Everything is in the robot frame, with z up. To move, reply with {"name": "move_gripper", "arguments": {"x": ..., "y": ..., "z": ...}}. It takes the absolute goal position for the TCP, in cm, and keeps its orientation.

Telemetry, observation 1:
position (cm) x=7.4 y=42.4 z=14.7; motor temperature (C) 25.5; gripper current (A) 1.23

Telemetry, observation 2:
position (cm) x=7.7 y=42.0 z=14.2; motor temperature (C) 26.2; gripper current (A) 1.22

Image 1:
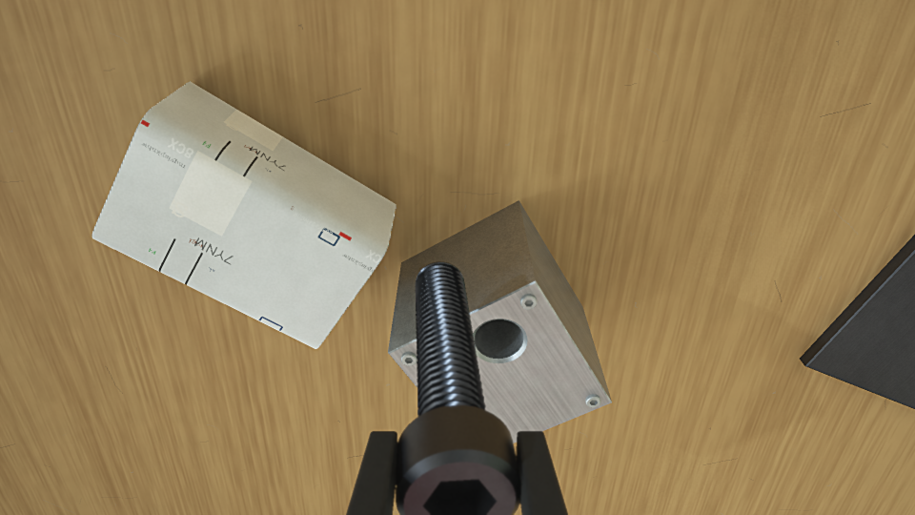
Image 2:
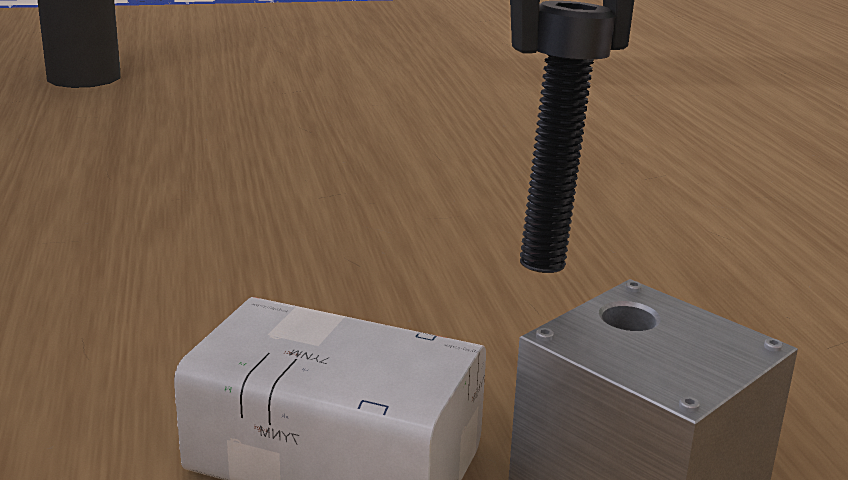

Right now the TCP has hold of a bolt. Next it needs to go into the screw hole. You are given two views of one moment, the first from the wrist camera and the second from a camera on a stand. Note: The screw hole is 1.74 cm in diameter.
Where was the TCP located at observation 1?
x=7.4 y=42.4 z=14.7

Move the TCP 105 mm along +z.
{"name": "move_gripper", "arguments": {"x": 7.7, "y": 42.0, "z": 24.7}}

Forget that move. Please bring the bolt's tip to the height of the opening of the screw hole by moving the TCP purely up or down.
{"name": "move_gripper", "arguments": {"x": 7.7, "y": 42.0, "z": 13.6}}

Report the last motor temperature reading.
26.2 C
